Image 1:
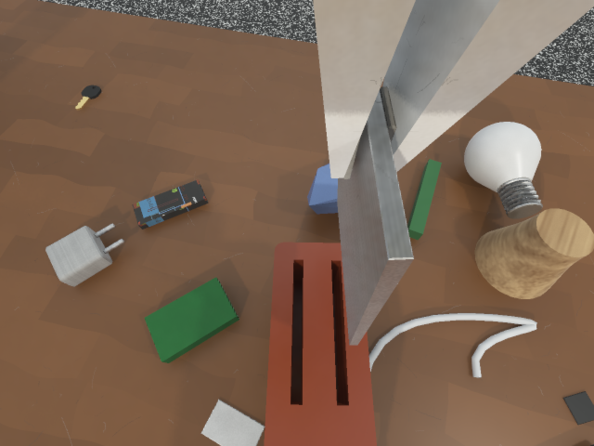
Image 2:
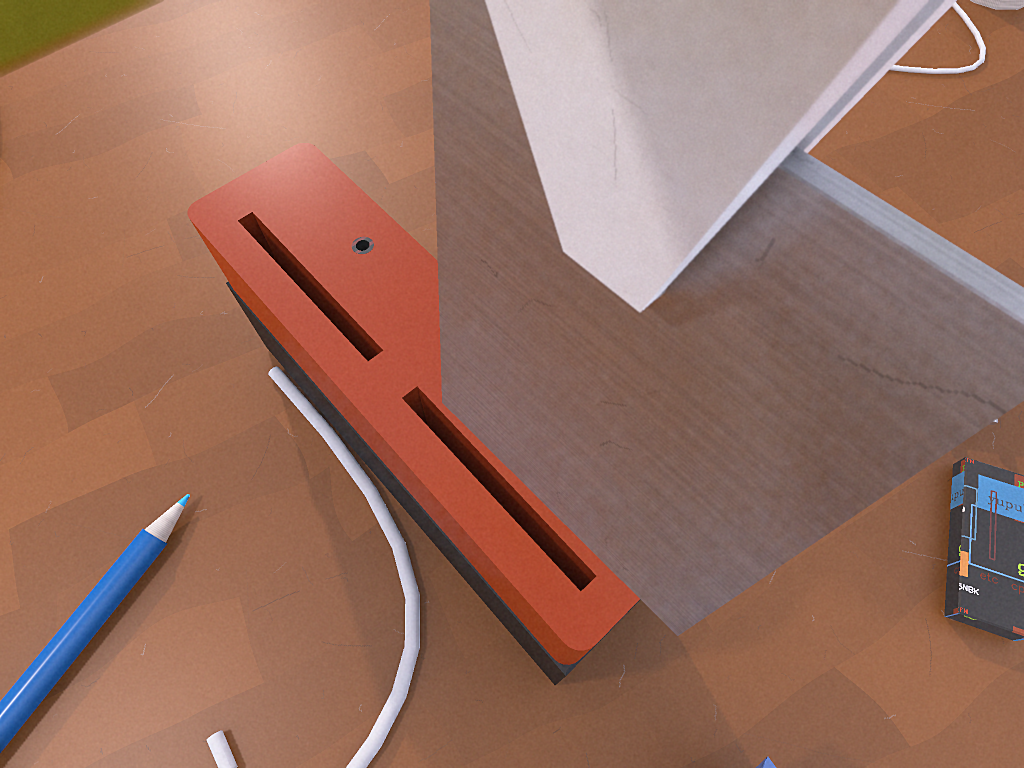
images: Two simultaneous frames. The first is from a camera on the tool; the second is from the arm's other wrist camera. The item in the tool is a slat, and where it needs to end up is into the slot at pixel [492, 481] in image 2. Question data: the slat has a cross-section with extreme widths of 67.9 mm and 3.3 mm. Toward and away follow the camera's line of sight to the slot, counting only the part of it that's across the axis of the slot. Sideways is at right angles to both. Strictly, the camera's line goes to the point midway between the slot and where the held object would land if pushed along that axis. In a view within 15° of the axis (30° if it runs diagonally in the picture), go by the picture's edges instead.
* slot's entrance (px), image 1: x=339, y=325
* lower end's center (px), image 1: x=346, y=264
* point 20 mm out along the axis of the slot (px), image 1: x=344, y=317
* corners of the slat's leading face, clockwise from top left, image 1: x=337, y=201, x=343, y=200, x=357, y=345, x=349, y=345
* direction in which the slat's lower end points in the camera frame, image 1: [0.09, 0.47, 0.88]
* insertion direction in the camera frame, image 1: [0.00, 0.47, 0.88]
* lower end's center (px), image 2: x=555, y=504
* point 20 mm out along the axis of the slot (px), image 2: x=491, y=452
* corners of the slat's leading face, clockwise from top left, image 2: x=442, y=403, x=453, y=394, x=688, y=623, x=677, y=636
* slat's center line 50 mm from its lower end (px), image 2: x=601, y=376
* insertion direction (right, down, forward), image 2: [-0.01, 0.46, 0.89]
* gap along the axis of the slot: 30.6 mm
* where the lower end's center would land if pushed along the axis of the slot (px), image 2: x=547, y=541
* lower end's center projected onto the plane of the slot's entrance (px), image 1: x=338, y=285

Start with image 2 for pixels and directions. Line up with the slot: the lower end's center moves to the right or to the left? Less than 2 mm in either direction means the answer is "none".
left

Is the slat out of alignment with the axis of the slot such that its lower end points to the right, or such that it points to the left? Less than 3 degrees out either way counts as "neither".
left

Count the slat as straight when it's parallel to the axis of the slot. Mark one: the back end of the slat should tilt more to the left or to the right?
left

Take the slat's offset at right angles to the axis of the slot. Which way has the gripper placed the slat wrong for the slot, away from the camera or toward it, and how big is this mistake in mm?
Toward the camera, 14.9 mm.

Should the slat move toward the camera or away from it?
away

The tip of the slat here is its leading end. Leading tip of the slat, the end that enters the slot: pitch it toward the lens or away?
Away

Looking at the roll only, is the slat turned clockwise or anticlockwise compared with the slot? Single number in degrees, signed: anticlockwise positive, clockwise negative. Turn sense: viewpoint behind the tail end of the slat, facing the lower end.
1

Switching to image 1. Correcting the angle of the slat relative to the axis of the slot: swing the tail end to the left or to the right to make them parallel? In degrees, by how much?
right, 5 degrees

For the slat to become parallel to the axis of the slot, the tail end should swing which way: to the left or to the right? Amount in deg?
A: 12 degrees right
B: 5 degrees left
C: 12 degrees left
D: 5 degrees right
D
